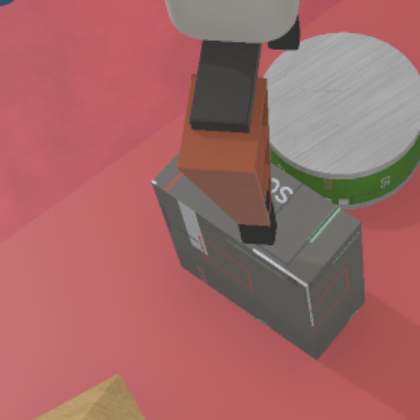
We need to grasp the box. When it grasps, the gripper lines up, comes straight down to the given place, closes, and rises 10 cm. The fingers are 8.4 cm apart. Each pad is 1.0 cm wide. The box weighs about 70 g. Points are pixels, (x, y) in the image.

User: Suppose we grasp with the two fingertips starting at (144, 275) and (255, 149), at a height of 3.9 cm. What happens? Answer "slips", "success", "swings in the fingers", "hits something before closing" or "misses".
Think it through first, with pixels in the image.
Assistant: Way in: clear.
The fingers overlap it by 4.4 cm from their tips.
Width at the pads: 3.8 cm
Once gripped, the pads press on it head-on.
Weight: about 70 g
Center of mass: (264, 245), 3.7 cm horizontally from the middle of where it's gripped
The pads can hold that.
Answer: success
